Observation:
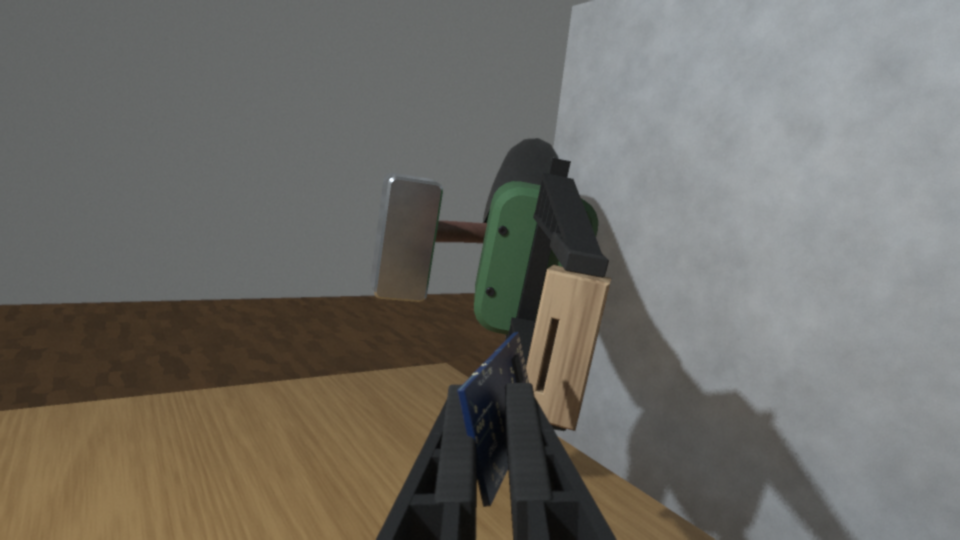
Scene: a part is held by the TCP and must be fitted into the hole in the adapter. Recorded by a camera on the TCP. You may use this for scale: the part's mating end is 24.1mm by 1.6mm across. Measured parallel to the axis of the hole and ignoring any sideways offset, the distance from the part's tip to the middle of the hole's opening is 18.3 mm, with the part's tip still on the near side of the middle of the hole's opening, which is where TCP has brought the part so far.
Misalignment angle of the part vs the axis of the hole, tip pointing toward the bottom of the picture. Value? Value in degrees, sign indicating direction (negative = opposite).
0
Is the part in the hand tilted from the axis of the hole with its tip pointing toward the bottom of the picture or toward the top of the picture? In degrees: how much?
0°
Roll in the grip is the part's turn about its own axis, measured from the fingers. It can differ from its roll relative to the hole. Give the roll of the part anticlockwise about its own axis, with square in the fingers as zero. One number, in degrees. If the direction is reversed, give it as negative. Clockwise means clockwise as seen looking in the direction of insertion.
+11
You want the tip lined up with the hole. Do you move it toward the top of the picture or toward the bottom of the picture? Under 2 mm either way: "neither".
neither
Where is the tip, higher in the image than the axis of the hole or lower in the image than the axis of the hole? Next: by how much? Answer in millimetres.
0 mm
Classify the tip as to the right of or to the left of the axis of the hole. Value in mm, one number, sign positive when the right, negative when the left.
-4
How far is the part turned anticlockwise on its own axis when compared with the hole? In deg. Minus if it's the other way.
+24
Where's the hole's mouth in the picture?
[547, 356]
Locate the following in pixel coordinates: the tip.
[524, 372]
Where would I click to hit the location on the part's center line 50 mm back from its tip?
[480, 439]
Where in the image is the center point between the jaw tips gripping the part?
[491, 408]
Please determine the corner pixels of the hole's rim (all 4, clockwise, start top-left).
[551, 318], [559, 320], [543, 393], [535, 391]
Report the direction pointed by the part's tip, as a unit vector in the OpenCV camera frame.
[0.26, -0.10, 0.96]
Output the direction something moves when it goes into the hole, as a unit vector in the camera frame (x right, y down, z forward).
[0.26, -0.10, 0.96]
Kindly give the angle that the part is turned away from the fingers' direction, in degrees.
18°
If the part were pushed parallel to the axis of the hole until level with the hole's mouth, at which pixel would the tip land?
[534, 356]
